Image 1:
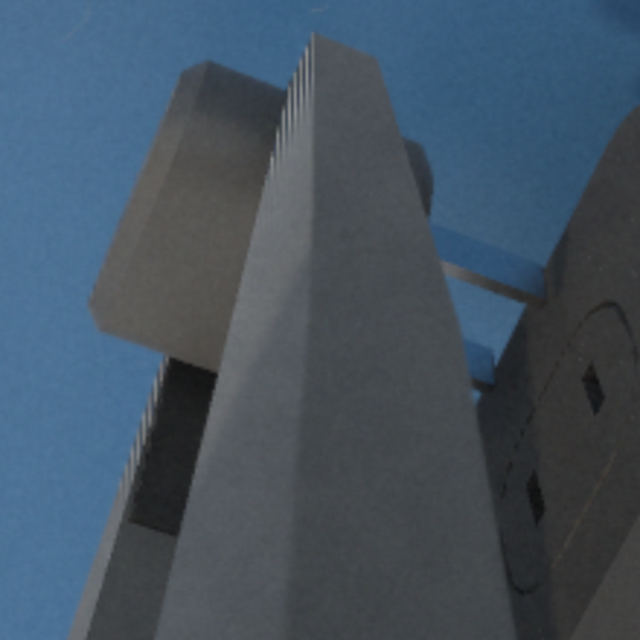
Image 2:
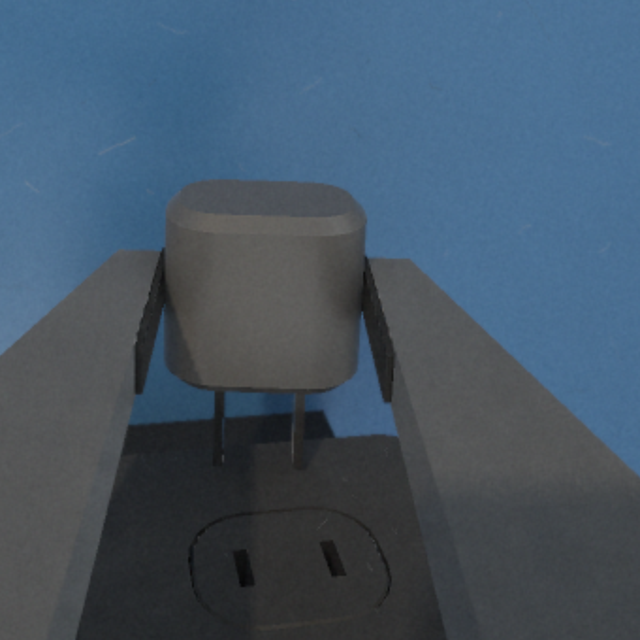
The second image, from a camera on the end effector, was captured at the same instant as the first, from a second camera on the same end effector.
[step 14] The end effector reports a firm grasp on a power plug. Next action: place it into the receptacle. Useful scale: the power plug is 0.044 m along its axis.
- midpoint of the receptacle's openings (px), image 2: [288, 562]
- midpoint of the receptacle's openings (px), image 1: [563, 443]
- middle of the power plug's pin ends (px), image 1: [518, 331]
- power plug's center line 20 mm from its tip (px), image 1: [350, 268]
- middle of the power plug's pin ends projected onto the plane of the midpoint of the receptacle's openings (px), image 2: [257, 464]
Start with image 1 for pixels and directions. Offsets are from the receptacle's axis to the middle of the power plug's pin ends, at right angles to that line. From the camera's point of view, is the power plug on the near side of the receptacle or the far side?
The far side.
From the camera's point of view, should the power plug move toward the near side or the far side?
Toward the near side.
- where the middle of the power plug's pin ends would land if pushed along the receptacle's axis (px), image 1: [529, 335]
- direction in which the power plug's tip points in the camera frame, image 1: [0.91, 0.37, 0.19]
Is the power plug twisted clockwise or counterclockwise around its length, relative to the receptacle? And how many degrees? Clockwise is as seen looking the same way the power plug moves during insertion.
11 degrees clockwise
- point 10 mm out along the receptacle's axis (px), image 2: [291, 499]
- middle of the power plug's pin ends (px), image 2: [257, 457]
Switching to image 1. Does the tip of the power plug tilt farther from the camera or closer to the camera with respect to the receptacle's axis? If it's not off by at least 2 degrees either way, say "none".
none
